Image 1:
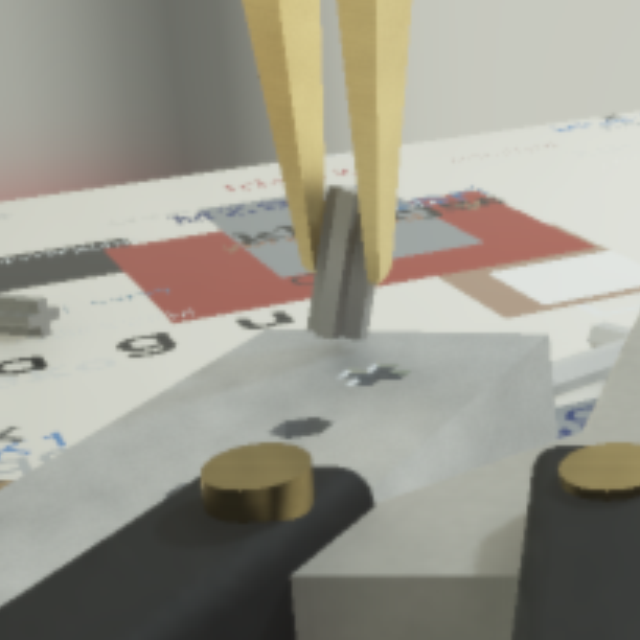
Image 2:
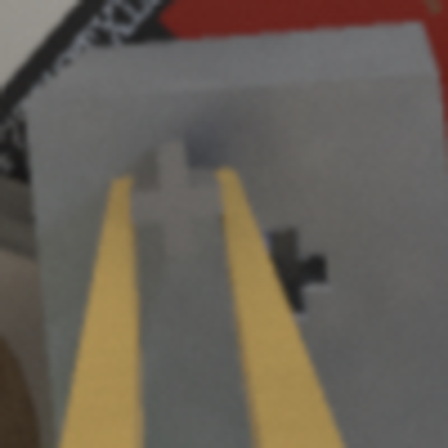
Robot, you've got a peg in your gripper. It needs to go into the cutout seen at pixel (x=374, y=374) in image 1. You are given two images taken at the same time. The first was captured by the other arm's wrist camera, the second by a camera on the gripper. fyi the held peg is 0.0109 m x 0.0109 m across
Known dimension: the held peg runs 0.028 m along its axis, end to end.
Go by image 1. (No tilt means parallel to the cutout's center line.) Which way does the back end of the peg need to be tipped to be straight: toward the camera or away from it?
The back end needs to be tipped toward the camera.
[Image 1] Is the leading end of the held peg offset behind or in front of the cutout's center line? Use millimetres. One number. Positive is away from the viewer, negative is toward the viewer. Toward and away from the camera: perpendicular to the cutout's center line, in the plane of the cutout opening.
+18.6
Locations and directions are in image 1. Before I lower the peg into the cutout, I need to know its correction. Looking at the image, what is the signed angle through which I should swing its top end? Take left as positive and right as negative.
14°
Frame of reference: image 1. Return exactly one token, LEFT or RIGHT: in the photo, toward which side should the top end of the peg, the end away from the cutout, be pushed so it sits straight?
LEFT
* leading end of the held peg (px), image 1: (336, 334)
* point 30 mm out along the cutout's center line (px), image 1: (358, 212)
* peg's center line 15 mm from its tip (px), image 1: (348, 256)
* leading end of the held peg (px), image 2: (174, 183)
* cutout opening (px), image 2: (285, 273)
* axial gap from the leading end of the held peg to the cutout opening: 2.9 mm
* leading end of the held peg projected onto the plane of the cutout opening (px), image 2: (177, 177)
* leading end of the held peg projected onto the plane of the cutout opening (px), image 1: (338, 349)
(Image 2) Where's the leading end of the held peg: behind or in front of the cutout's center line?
in front
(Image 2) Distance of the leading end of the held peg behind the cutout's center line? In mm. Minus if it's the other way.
-7.2
